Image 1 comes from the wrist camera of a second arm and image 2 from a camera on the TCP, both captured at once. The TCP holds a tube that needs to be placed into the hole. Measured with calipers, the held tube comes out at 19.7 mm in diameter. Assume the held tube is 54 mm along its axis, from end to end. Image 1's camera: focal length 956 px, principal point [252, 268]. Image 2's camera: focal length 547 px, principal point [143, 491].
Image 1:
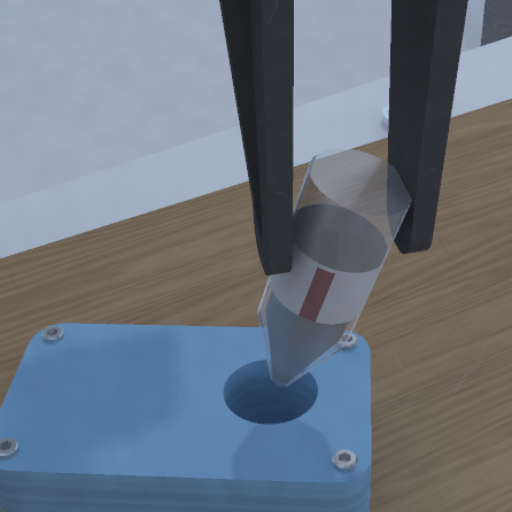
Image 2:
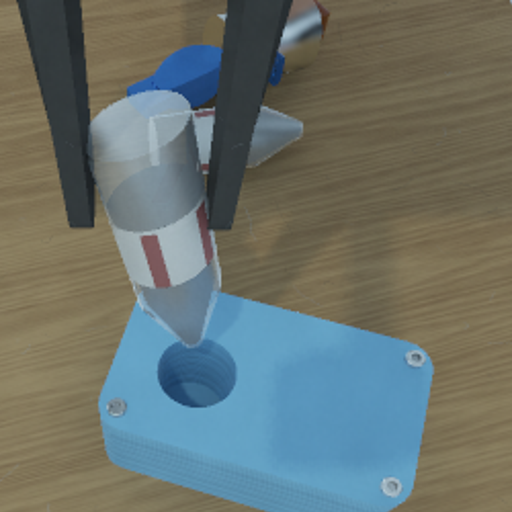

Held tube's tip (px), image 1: [281, 377]
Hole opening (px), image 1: [270, 390]
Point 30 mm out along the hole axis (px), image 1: [265, 283]
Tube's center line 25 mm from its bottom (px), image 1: [314, 296]
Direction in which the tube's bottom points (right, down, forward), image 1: [-0.25, 0.73, 0.64]
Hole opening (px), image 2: [197, 371]
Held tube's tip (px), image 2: [193, 340]
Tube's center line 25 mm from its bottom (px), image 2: [172, 262]
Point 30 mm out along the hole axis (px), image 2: [210, 299]
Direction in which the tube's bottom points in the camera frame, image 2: [0.26, 0.45, 0.85]
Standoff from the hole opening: 8 mm
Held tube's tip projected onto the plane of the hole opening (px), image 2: [190, 356]
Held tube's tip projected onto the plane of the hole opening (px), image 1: [282, 403]
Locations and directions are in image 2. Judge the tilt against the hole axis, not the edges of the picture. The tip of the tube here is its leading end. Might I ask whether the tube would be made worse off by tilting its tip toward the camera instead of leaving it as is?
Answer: Yes
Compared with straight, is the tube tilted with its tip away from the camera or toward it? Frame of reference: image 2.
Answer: It's tilted with its tip toward the camera.
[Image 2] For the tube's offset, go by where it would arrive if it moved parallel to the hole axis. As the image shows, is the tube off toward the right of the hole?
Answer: No
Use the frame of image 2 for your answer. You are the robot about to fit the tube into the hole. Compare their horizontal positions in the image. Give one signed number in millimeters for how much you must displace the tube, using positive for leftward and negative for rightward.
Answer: -2 mm
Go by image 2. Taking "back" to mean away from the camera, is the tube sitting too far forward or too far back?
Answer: too far back
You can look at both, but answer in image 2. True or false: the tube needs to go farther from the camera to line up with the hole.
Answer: False
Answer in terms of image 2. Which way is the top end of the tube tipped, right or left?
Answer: It's tipped left.
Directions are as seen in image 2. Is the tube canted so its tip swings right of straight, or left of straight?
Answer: Right
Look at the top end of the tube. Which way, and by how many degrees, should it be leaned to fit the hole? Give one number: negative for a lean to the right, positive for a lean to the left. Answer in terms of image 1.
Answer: +17°
